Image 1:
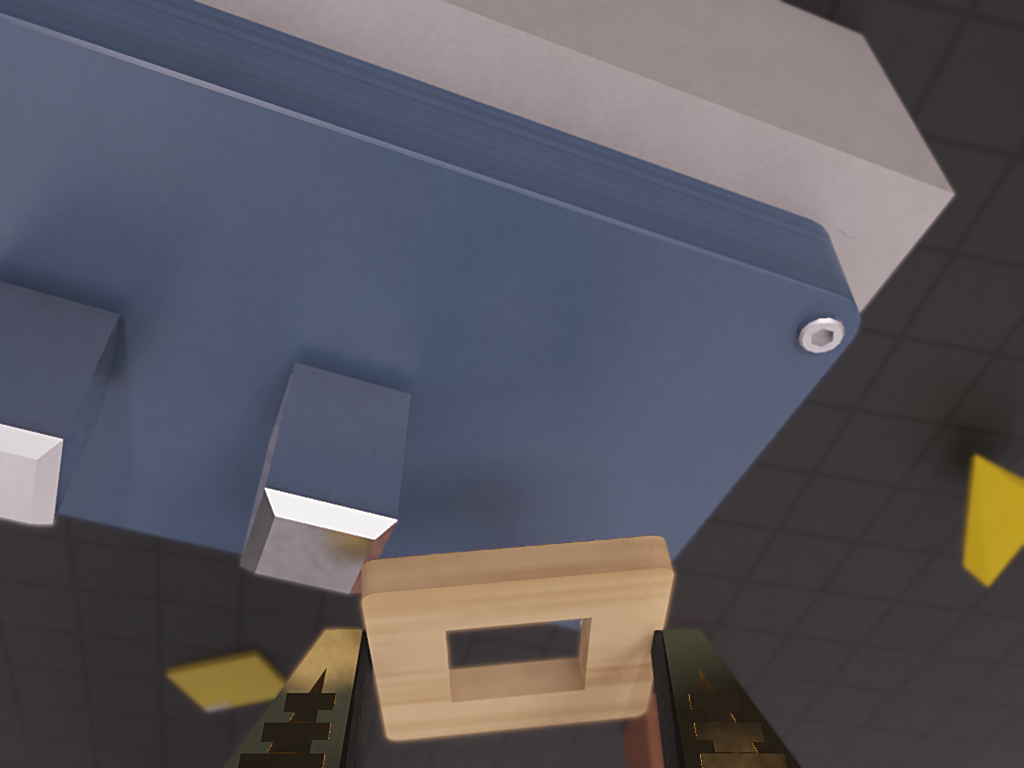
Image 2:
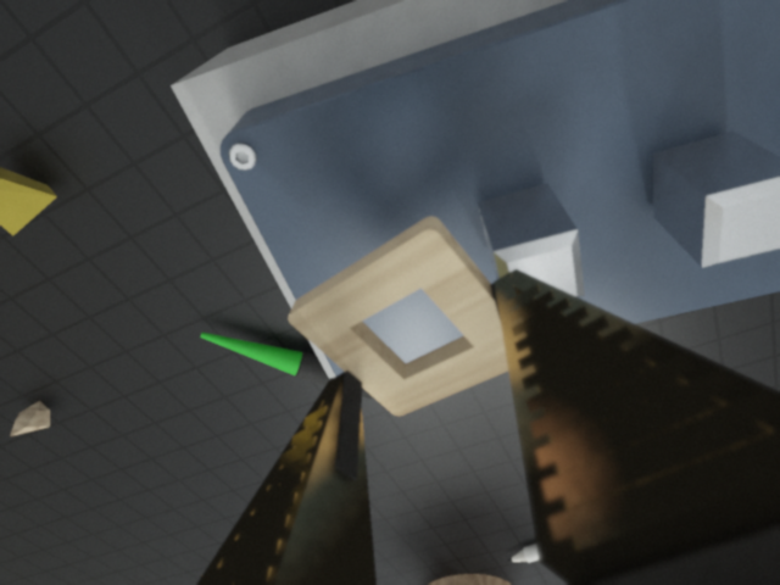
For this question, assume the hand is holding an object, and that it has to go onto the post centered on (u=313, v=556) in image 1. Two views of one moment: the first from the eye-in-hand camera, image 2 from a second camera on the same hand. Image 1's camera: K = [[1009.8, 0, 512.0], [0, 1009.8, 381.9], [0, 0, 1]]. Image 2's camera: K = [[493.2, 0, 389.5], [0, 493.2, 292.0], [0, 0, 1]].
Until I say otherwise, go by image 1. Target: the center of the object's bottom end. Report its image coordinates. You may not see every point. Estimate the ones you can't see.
x=514, y=628
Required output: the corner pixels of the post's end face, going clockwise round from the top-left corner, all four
x=275, y=515, x=374, y=539, x=348, y=594, x=254, y=573
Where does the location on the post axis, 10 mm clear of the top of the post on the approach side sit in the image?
x=300, y=627
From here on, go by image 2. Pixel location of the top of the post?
x=543, y=279
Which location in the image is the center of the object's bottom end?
x=413, y=321
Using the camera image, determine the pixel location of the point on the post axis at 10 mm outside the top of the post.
x=557, y=311
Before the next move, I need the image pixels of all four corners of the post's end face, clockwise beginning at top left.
x=507, y=262, x=571, y=246, x=577, y=296, x=517, y=310
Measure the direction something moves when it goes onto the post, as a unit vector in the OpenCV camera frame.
[0.00, -0.58, 0.81]
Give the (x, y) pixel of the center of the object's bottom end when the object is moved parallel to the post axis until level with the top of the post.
x=412, y=310
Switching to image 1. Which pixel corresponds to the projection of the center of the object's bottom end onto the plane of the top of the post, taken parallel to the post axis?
x=514, y=604
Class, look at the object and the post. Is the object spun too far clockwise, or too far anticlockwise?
anticlockwise
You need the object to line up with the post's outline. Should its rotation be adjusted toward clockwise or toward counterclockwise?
It should be adjusted toward clockwise.
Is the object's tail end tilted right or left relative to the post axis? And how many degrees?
6° right
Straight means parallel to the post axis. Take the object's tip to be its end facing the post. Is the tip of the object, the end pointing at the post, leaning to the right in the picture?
No
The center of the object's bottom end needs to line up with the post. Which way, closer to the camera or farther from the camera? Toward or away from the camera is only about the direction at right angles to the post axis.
Closer
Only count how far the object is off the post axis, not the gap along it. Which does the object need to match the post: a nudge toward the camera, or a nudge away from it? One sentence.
It needs a nudge toward the camera.
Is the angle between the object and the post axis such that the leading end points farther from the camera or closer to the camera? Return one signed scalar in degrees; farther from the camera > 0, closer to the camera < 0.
-1
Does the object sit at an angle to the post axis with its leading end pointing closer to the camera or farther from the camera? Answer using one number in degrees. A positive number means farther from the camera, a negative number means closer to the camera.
-1
